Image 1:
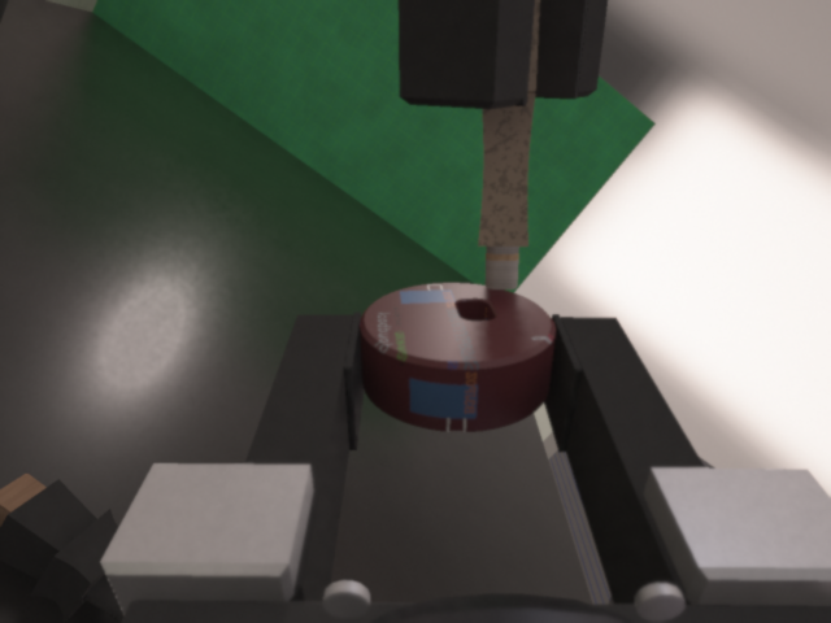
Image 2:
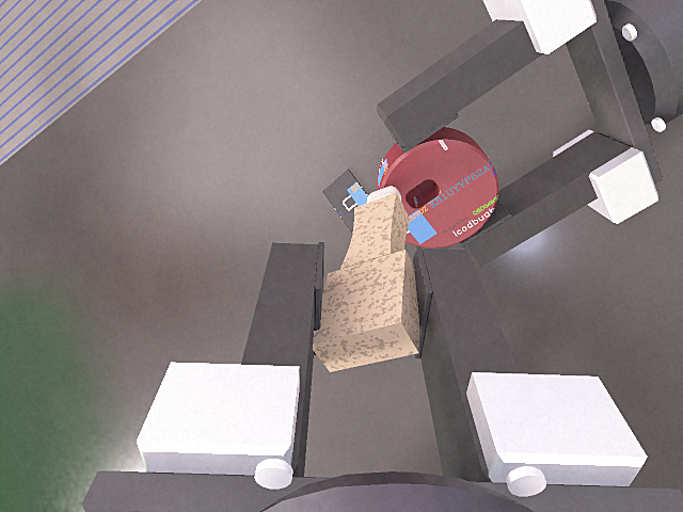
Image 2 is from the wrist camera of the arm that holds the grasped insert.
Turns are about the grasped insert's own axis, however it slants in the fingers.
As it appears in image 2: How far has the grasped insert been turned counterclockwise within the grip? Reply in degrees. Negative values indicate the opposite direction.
30
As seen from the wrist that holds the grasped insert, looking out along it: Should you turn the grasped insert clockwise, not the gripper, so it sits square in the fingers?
yes
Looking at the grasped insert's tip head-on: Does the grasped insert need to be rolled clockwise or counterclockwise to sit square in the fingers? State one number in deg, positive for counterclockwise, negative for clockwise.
30
